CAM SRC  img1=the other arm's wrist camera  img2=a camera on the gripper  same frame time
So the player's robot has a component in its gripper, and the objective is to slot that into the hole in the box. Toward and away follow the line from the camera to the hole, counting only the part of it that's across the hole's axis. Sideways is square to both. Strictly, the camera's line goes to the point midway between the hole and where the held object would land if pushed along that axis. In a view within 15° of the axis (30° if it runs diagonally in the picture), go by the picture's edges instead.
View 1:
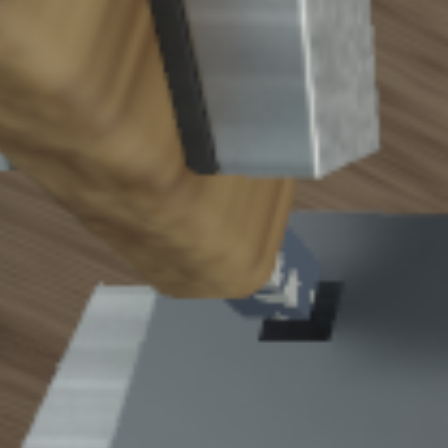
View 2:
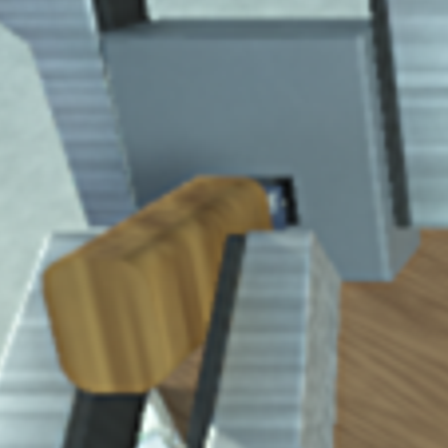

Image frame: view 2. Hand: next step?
It's lined up and straight, so slide it straight in.
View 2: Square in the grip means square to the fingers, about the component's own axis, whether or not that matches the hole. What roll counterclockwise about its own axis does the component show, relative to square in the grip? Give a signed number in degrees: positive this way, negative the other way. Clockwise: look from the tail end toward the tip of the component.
0
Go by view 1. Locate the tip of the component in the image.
[284, 292]
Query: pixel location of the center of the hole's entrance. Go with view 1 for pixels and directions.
[301, 310]
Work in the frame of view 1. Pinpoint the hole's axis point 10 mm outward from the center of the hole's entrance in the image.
[238, 244]
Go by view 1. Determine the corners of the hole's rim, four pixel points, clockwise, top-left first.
[274, 279], [344, 281], [329, 342], [258, 340]
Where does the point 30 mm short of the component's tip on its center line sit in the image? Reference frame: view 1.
[33, 27]
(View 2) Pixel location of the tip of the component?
[262, 207]
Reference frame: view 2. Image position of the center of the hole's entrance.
[271, 201]
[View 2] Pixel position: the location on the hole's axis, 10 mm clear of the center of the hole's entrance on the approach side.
[239, 225]
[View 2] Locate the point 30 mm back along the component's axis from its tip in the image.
[141, 298]
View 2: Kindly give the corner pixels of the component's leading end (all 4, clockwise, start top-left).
[237, 186], [281, 186], [287, 229], [244, 229]
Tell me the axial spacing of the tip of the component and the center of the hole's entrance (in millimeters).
2.9 mm
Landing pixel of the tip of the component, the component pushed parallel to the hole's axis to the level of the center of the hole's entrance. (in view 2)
[271, 201]
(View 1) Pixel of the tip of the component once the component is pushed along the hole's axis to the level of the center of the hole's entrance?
[301, 310]
